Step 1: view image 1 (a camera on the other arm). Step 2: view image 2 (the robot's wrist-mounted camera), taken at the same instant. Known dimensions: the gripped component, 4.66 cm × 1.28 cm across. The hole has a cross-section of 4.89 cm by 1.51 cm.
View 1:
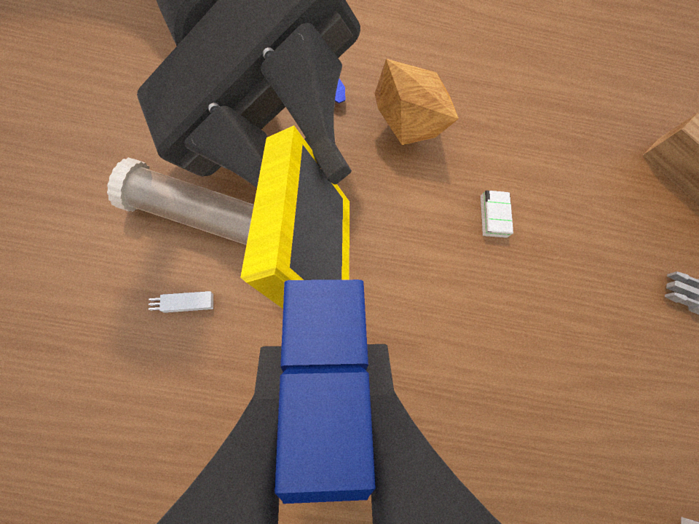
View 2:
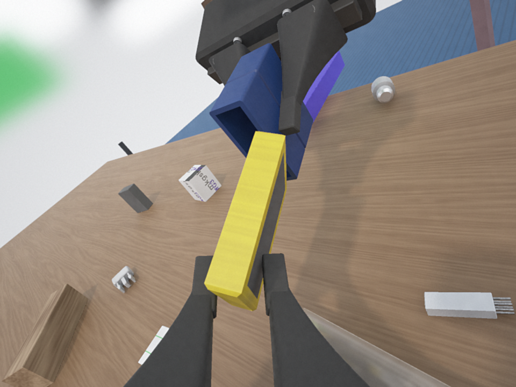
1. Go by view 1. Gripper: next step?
Tilt the gripped component's rear end 3 degrees to the left and 7 degrees toward the viewer, pivoting on its leading end. Twist it 30 degrees anticlockwise, as seen from its rear end. Shift the gripped component 8 mm to the right and 7 mm toward the viewer. Then push it straight in.
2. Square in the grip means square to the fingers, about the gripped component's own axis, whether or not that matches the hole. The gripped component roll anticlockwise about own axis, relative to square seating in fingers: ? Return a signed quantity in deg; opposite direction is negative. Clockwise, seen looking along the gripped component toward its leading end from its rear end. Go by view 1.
9
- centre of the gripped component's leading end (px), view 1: (300, 309)
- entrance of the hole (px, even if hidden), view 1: (324, 316)
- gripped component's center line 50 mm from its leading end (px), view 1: (309, 199)
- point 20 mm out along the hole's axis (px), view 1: (324, 259)
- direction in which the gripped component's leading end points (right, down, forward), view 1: [0.00, 0.83, -0.56]
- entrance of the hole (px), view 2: (256, 148)
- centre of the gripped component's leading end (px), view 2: (273, 162)
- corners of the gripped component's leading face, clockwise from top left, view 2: (259, 131), (282, 134), (284, 185), (267, 182)
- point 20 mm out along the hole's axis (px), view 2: (243, 179)
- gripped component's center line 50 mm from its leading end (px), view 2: (245, 260)
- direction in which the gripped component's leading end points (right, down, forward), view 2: [0.26, -0.87, 0.42]
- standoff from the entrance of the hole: 5 mm
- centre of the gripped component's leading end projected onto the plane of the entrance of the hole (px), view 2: (276, 154)
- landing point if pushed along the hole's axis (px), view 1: (300, 323)
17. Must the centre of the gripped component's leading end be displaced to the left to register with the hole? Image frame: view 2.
yes
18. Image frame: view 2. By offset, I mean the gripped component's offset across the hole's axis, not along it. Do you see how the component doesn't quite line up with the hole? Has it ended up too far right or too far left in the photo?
It's ended up too far right.
